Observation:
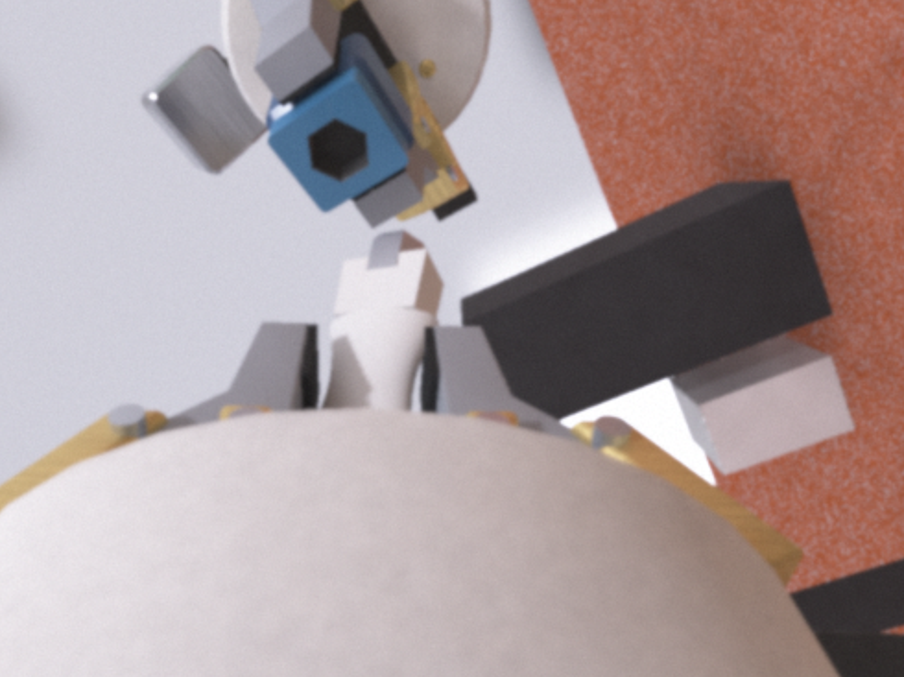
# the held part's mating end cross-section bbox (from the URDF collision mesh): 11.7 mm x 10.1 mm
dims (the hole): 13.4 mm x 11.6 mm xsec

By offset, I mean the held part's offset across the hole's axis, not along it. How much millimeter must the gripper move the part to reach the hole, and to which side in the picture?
12.6 mm to the left

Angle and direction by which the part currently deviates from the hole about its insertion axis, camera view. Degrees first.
11° clockwise

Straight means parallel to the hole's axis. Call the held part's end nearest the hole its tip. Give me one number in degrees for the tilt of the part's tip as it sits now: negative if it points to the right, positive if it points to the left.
-10°

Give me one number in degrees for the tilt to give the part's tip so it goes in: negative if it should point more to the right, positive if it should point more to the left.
+10°

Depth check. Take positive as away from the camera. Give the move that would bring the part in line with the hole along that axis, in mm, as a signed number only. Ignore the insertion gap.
-5.5

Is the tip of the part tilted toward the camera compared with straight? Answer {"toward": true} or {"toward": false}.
{"toward": true}

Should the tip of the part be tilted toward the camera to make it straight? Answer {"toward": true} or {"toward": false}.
{"toward": false}
